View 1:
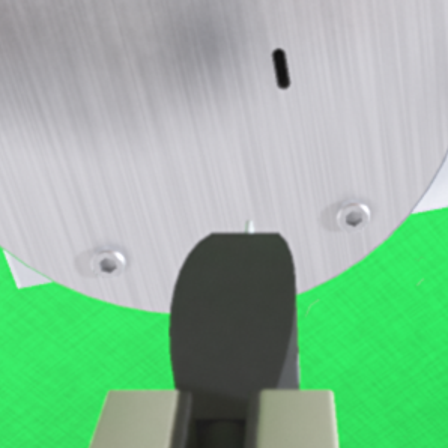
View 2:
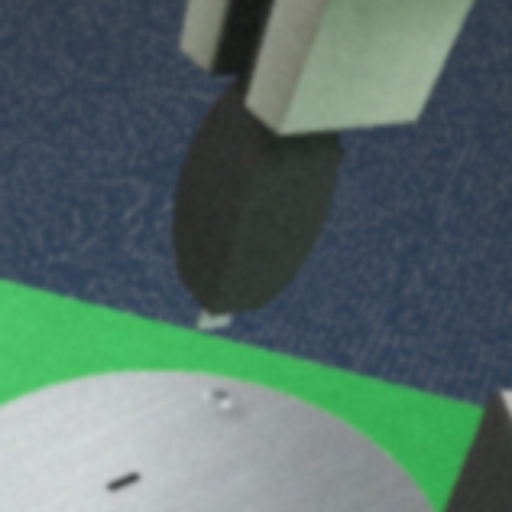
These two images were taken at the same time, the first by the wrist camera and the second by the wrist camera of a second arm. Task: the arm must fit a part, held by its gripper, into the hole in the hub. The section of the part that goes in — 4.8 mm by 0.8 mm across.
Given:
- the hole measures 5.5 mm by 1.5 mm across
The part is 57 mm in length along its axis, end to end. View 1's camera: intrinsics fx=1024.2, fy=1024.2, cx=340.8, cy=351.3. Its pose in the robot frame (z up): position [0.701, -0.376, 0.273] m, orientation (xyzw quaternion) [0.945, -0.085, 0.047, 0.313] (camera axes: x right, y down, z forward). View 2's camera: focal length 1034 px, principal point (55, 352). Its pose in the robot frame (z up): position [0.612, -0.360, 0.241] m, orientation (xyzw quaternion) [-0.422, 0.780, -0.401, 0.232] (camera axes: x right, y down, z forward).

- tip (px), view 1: (250, 235)
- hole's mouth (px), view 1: (281, 69)
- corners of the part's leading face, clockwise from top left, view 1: (245, 219), (252, 219), (254, 251), (247, 251)
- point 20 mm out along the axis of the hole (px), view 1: (296, 128)
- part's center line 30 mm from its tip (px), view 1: (230, 419)
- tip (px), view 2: (212, 325)
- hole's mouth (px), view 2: (123, 481)
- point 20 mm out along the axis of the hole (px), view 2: (125, 373)
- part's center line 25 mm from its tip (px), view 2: (264, 156)
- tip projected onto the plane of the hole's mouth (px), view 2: (200, 491)
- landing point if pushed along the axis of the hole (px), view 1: (235, 134)

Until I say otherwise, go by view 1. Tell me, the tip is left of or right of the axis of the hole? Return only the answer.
left

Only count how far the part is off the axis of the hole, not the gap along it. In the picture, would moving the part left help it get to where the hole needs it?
No

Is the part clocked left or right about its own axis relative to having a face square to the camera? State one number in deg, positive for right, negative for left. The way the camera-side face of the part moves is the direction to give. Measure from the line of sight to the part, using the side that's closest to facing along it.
-8

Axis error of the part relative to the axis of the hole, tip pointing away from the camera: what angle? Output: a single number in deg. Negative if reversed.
-6

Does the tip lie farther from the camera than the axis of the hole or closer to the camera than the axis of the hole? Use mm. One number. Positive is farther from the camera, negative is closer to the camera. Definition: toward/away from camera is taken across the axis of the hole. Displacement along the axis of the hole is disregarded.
8.1

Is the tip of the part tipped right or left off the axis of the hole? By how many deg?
right, 9°

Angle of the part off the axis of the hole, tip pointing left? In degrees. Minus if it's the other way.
-9

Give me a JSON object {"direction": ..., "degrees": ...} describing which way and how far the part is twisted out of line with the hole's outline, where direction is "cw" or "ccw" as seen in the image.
{"direction": "cw", "degrees": 7}

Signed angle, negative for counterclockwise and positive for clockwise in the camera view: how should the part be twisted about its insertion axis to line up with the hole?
-7°

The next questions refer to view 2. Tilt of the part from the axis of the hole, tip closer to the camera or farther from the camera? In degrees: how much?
farther, 3°

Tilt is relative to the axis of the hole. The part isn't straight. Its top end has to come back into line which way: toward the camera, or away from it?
away

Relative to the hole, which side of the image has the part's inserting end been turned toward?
Left

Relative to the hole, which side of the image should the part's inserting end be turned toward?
Right
